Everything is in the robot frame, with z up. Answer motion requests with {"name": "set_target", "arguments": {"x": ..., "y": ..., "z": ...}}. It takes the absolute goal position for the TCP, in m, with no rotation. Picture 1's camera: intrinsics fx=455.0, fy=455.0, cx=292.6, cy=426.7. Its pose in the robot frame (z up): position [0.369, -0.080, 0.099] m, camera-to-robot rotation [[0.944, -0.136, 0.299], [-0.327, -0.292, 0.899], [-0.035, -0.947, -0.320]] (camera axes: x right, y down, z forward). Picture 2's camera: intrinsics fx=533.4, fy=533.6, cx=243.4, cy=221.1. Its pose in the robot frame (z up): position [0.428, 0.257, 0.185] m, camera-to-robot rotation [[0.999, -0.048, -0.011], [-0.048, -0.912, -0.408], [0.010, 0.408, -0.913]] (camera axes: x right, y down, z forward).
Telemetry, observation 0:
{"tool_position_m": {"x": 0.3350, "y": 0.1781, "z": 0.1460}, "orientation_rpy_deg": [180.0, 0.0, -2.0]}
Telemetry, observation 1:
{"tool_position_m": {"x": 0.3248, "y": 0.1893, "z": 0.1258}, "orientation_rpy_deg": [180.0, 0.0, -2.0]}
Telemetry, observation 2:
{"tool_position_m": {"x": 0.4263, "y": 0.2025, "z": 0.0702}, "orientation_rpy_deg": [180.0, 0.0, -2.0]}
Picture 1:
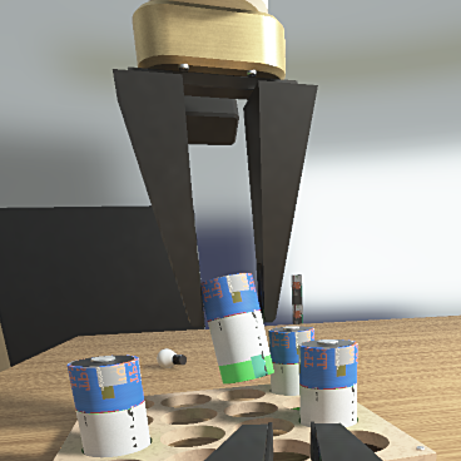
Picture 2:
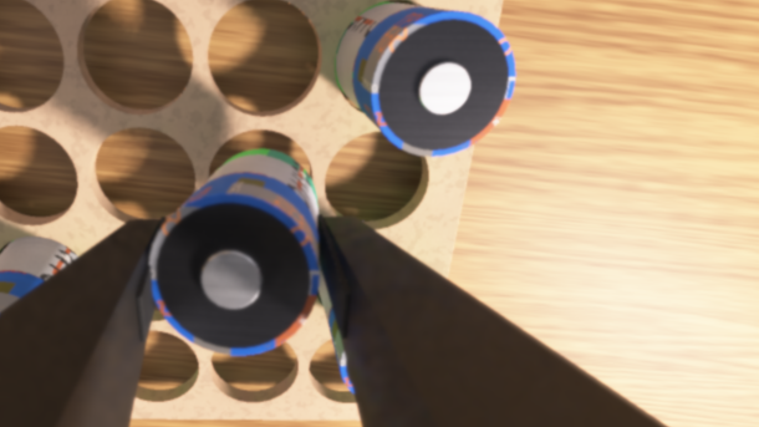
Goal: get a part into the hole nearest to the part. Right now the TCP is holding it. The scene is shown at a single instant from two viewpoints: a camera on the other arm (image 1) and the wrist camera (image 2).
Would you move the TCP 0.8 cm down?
{"name": "set_target", "arguments": {"x": 0.4263, "y": 0.2025, "z": 0.0622}}
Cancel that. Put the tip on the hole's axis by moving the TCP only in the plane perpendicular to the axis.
{"name": "set_target", "arguments": {"x": 0.4265, "y": 0.2024, "z": 0.0702}}
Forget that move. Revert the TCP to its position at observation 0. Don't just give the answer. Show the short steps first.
Now at {"x": 0.4263, "y": 0.2025, "z": 0.0702}
Move by {"x": -0.0913, "y": -0.0244, "z": 0.0758}
x: 0.4263 - 0.0913 = 0.3350
y: 0.2025 - 0.0244 = 0.1781
z: 0.0702 + 0.0758 = 0.1460
So: {"name": "set_target", "arguments": {"x": 0.3350, "y": 0.1781, "z": 0.1460}}
